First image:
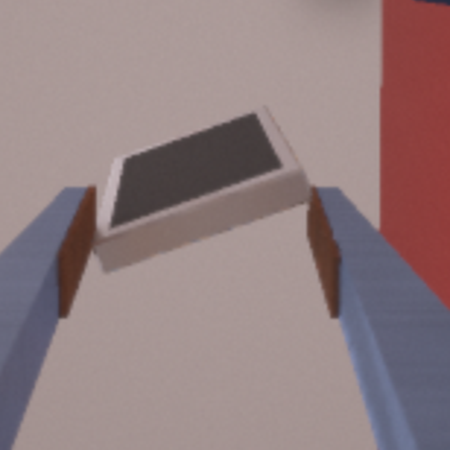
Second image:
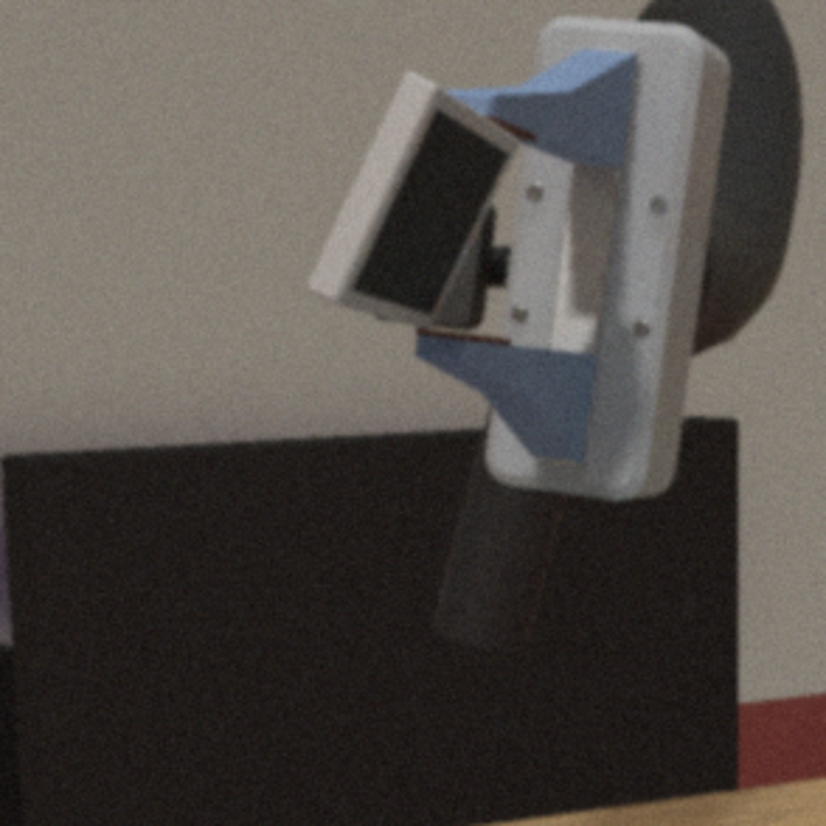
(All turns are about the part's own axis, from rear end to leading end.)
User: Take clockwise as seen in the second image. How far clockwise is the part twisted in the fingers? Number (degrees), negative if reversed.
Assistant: 19
